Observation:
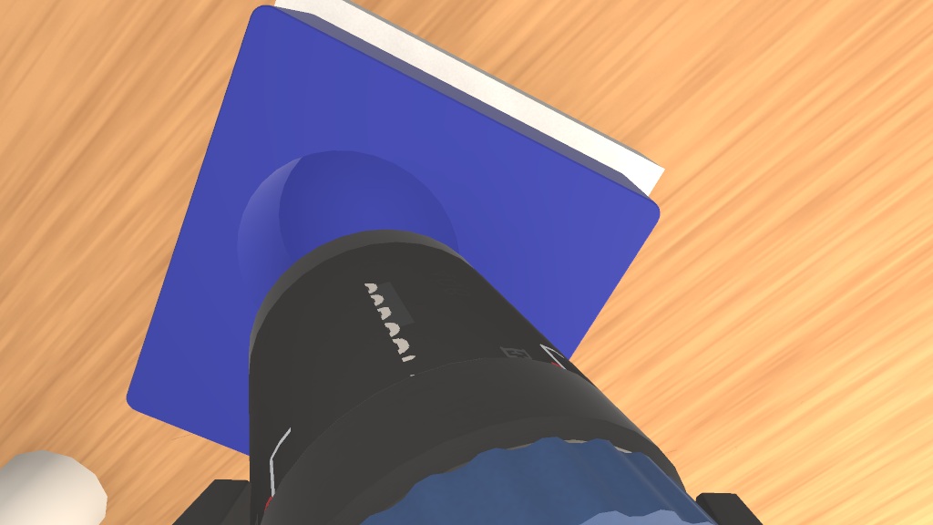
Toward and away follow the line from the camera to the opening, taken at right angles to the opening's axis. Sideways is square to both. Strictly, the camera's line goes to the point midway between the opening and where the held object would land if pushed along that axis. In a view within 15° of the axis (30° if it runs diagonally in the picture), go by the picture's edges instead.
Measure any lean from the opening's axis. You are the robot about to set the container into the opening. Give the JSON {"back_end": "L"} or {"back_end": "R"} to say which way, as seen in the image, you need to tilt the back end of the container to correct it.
{"back_end": "L"}
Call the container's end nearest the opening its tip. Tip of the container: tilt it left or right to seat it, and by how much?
Right by 19°
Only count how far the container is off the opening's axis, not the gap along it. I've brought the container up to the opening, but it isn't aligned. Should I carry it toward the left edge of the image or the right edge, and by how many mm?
The left edge, 17 mm
